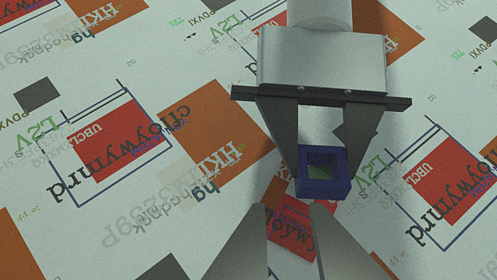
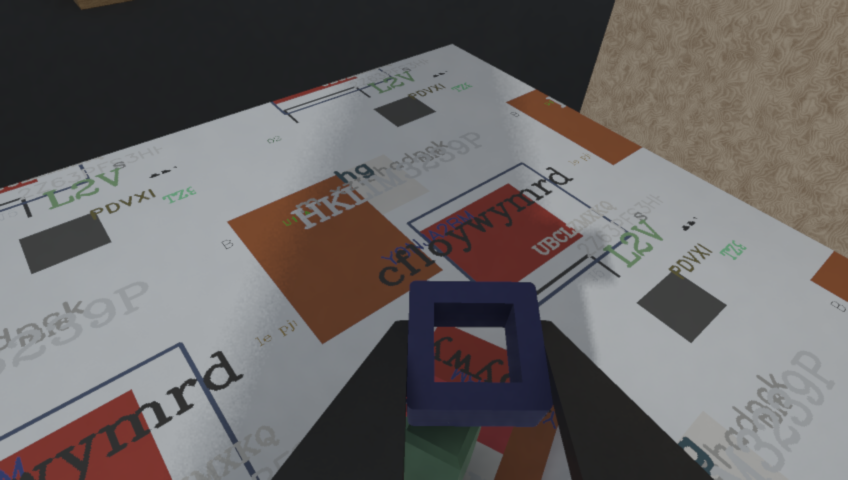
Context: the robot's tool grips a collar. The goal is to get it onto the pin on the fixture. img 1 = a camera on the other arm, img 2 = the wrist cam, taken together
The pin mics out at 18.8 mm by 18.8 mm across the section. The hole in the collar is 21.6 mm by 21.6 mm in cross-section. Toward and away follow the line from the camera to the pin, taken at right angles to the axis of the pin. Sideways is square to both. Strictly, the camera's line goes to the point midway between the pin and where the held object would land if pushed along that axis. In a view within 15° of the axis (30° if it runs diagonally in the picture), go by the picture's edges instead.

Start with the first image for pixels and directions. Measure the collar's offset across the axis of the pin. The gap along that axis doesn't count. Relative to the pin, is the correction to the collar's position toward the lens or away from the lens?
Away from the lens
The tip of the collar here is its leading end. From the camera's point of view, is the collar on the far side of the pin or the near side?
The near side
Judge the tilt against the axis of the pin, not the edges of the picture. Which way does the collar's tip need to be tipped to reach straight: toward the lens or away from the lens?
Away from the lens, by 10°.
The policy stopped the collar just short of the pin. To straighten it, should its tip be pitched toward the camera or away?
Its tip should be pitched away from the camera.
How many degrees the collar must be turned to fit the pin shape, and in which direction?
27° clockwise
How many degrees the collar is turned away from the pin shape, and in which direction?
27° counterclockwise
